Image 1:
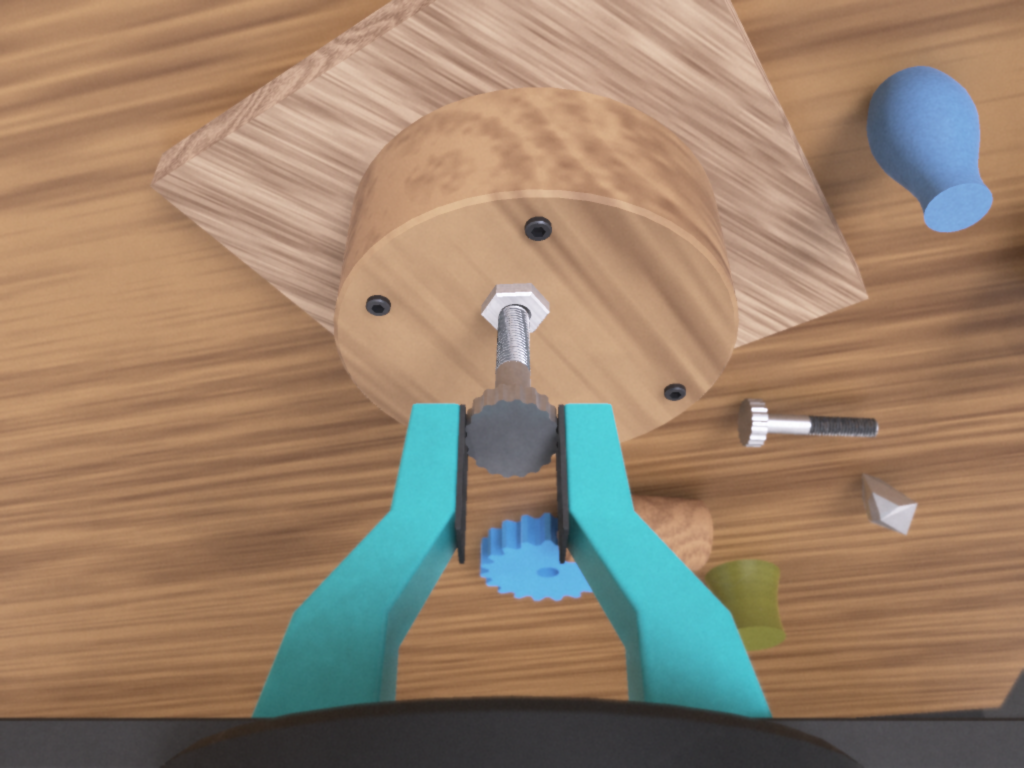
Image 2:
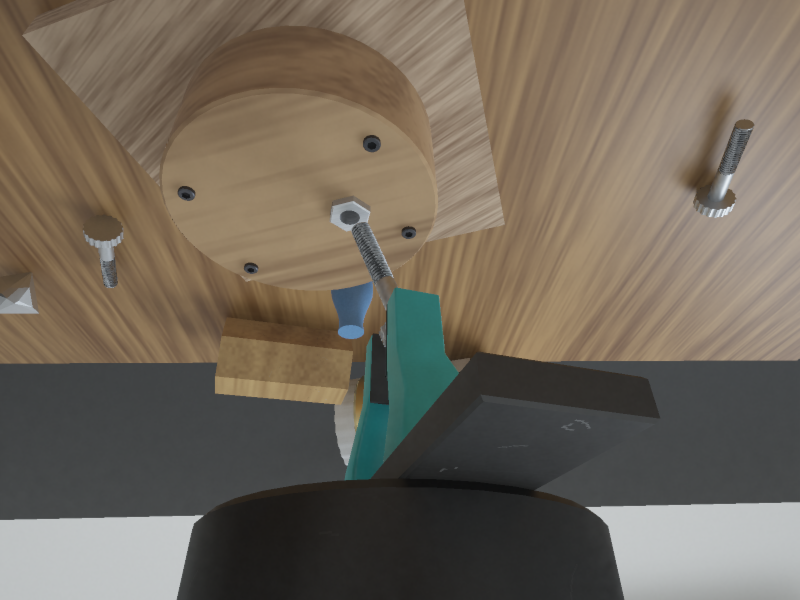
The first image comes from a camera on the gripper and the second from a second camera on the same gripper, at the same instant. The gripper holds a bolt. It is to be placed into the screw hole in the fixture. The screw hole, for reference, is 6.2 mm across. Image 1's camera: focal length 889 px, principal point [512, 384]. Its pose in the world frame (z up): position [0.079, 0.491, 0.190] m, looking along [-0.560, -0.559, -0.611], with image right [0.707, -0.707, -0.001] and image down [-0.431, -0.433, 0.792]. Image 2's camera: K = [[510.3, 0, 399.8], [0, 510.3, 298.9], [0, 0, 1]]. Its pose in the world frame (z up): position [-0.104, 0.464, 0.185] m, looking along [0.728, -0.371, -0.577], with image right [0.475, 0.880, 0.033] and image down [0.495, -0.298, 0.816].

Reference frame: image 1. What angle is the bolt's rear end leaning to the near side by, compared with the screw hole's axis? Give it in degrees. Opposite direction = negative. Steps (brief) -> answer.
If it were straight, the bolt would be seen about 48° from end-on
It's seen about 27° from end-on
Its rear end leans 48 - 27 = 21° to the near side, so its tip points to the far side
Answer: 21
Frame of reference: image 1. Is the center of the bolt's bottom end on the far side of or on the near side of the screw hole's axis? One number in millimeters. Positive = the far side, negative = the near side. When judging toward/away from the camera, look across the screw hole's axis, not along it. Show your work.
Image 1: tip at [513, 318], screw hole at [515, 314]
Image 2: tip at [360, 228], screw hole at [349, 217]
Let g be the gap along the axis, d the offset away from image 1's camera, and s the offset to the right in image 1
s ≈ -0.3 mm
In image 1 it looks 0.7 mm out along the axis: 0.74 g + 0.67 d = 0.7
In image 2 it looks 3.2 mm across the axis (right is positive): -0.98 d - 0.18 s = 3.2
Solving: g = 3.9 mm, d = -3.2 mm
Answer: -3.2
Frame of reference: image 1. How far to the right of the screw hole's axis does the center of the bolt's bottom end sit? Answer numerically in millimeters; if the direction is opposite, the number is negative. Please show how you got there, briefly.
Tip at [513, 318], screw hole at [515, 314]
Gap along the axis ≈ 3.9 mm
Pushed straight in, it lands at [513, 303]
Its miss has a component of 1.7 px left
Scale that way ≈ 5.22 px/mm
Offset = 1.7 / 5.22 = 0.3 mm
Answer: -0.3
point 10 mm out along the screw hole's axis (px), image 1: [515, 354]
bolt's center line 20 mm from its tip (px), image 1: [512, 373]
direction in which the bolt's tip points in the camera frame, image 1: [0.01, -0.52, 0.85]
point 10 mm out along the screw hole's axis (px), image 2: [348, 242]
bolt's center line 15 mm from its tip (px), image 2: [377, 266]
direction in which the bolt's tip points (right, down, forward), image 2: [-0.37, -0.81, 0.45]
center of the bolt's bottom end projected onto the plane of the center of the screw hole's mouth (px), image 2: [360, 218]
